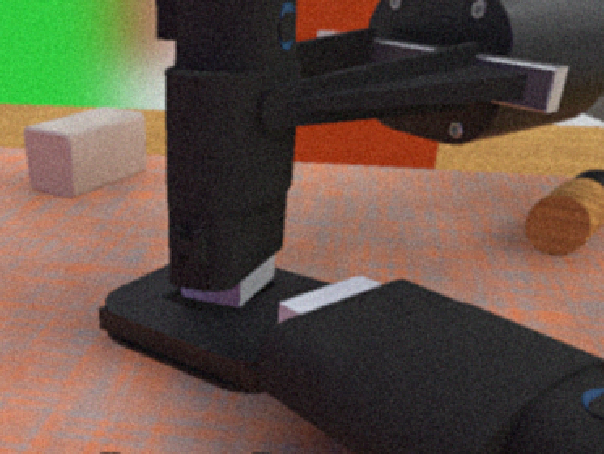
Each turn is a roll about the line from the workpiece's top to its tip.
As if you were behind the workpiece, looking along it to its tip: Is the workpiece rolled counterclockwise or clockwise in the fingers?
Counterclockwise
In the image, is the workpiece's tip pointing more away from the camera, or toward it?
Away
